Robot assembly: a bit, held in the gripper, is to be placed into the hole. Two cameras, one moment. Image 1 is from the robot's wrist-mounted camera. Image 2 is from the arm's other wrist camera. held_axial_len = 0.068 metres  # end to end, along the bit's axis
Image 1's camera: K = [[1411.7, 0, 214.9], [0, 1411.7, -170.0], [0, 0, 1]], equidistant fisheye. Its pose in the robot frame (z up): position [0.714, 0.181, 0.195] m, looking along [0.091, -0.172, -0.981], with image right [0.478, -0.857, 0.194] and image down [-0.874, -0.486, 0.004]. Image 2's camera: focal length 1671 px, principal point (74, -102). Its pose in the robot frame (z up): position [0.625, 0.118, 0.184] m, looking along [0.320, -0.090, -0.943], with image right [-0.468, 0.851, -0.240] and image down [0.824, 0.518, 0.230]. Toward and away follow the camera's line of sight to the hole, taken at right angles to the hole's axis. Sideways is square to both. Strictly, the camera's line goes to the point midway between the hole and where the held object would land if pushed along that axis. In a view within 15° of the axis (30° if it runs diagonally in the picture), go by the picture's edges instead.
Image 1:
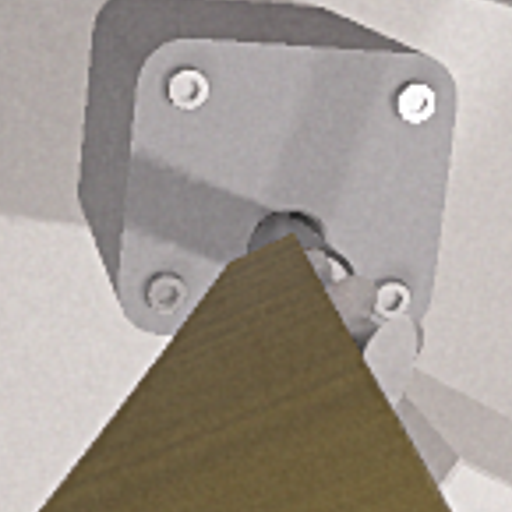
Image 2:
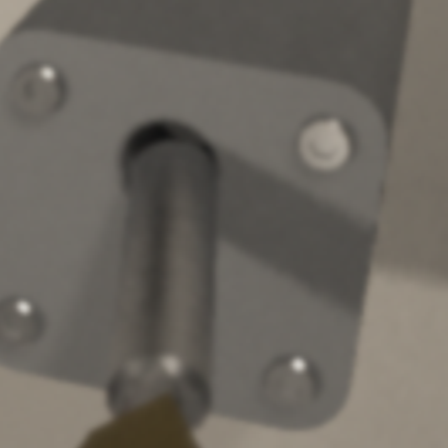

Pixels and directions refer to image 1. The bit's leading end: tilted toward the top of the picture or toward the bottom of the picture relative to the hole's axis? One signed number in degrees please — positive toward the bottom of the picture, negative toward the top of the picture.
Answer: +10.5
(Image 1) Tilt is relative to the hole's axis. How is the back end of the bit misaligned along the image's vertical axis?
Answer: Tilted up
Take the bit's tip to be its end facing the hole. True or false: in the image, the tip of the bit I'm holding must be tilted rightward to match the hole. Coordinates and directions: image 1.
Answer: False
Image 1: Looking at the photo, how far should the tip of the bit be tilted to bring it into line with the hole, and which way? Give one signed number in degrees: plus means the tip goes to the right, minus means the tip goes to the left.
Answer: -8.2°
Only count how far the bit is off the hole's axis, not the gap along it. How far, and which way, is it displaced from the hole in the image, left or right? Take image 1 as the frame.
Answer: 0.9 mm left
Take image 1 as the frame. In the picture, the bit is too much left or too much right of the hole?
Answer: Too much left
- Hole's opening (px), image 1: (289, 249)
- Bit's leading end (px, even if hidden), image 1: (283, 251)
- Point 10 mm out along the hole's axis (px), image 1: (312, 275)
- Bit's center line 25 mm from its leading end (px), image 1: (309, 281)
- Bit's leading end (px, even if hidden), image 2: (174, 173)
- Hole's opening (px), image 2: (167, 168)
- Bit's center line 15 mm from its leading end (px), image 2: (167, 275)
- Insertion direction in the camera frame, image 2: [0.24, -0.23, 0.94]
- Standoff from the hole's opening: 0.9 mm
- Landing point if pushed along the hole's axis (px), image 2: (176, 170)
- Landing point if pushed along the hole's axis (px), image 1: (281, 249)
